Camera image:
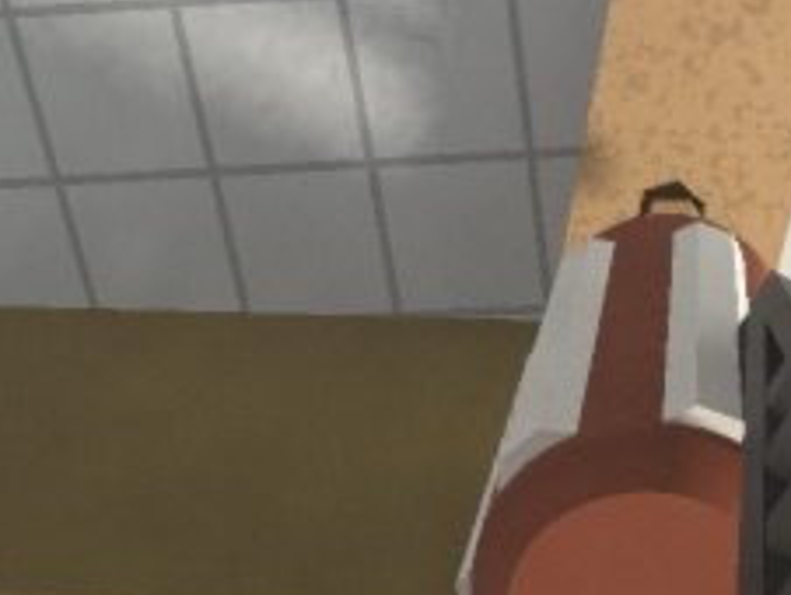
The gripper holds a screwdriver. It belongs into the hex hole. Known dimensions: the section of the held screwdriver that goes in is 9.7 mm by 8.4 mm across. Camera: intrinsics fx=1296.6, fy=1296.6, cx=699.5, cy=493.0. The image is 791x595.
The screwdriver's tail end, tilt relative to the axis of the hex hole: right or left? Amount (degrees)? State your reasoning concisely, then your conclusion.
Leading end at (673, 231)
50 mm back along its center line: (665, 370)
If it were straight, that would be at (652, 372)
The difference has a component of 12.0 px right
At about 9.82 px/mm, that's 12.0 / 9.82 = 1.2 mm
Its tail end leans asin(1.2 / 50) = 1° that way, so its leading end points left
So: right, 1°
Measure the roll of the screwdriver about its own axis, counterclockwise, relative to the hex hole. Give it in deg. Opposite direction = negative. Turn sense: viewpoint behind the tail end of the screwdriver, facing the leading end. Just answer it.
-15
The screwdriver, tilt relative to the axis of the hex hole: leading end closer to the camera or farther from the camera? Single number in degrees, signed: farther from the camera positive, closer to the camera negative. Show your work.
Leading end at (673, 231)
50 mm back along its center line: (665, 370)
If it were straight, that would be at (652, 372)
The difference has a component of 3.8 px closer to the camera
At about 9.09 px/mm, that's 3.8 / 9.09 = 0.4 mm
Its tail end leans asin(0.4 / 50) = 0° that way
So: 0
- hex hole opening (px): (670, 215)
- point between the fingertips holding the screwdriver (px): (679, 482)
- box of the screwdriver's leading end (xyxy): [644, 204, 702, 257]
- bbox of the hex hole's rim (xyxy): [636, 180, 705, 249]
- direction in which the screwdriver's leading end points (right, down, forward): [0.00, -0.46, 0.89]
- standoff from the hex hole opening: 6.8 mm
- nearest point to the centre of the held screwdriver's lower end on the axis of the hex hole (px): (668, 229)
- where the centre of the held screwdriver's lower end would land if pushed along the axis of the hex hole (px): (675, 217)
